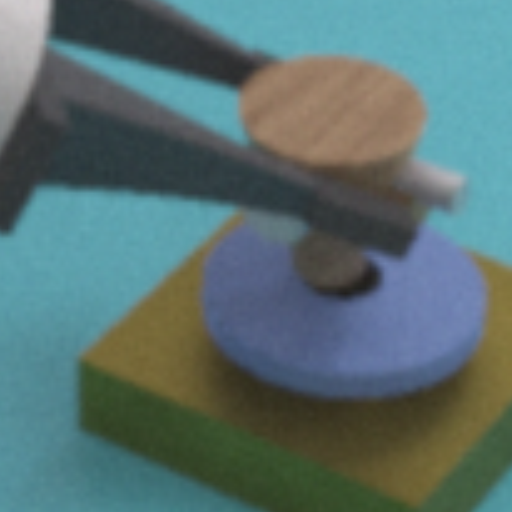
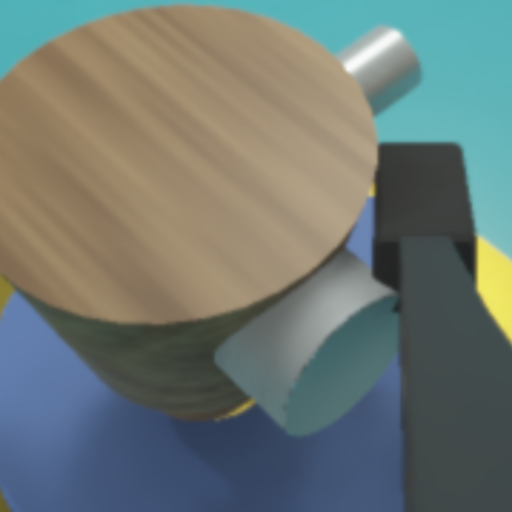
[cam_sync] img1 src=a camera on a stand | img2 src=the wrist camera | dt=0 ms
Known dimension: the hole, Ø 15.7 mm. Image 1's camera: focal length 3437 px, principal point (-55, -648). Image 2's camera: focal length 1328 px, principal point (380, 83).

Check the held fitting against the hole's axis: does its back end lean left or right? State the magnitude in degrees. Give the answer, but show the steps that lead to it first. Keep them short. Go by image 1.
Tip at (327, 265)
30 mm back along its center line: (331, 128)
If it were straight, that would be at (332, 126)
The difference has a component of 0.7 px left
At about 5.47 px/mm, that's 0.7 / 5.47 = 0.1 mm
Its back end leans asin(0.1 / 30) = 0° that way
Answer: 0°
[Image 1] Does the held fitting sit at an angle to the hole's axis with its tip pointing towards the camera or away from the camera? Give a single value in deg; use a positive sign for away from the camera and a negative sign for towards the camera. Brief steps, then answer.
Tip at (327, 265)
30 mm back along its center line: (331, 128)
If it were straight, that would be at (332, 126)
The difference has a component of 1.8 px towards the camera
At about 3.08 px/mm, that's 1.8 / 3.08 = 0.6 mm
Its back end leans asin(0.6 / 30) = 1° that way, so its tip points away from the camera
Answer: +1
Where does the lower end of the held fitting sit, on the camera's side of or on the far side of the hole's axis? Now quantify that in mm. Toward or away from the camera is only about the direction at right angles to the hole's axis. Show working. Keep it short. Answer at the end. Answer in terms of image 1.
Image 1: tip at (327, 265), hole at (341, 274)
Image 2: tip at (203, 363), hole at (208, 353)
Let g be the gap along the axis, d the offset away from image 1's camera, and s the offset to the right in image 1
s ≈ -2.6 mm
In image 1 it looks 1.5 mm out along the axis: 0.81 g + 0.58 d = 1.5
In image 2 it looks -0.7 mm across the axis (right is positive): -0.87 d + 0.5 s = -0.7
Solving: g = 2.3 mm, d = -0.7 mm
Answer: 0.7 mm to the camera's side
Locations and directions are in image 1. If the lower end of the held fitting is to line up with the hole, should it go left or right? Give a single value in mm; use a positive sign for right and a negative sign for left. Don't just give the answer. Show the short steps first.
Tip at (327, 265), hole at (341, 274)
Gap along the axis ≈ 2.4 mm
Pushed straight in, it lands at (327, 275)
Its miss has a component of 14.0 px left
Scale that way ≈ 5.37 px/mm
Offset = 14.0 / 5.37 = 2.6 mm
Answer: +2.6
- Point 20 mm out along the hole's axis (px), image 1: (344, 183)
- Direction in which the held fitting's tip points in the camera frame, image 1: [0.02, 0.93, 0.37]
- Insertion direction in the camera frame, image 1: [0.01, 0.93, 0.36]
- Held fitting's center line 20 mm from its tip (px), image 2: (185, 248)
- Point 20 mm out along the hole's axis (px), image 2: (188, 239)
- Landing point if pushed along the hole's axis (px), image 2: (205, 375)
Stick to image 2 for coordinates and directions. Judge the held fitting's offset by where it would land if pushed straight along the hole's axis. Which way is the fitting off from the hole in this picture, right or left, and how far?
Left, 0.7 mm
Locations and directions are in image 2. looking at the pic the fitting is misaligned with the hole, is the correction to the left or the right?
to the right
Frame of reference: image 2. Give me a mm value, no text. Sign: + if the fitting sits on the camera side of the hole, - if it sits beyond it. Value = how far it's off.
2.6
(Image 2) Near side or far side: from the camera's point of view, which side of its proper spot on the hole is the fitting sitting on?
Near side
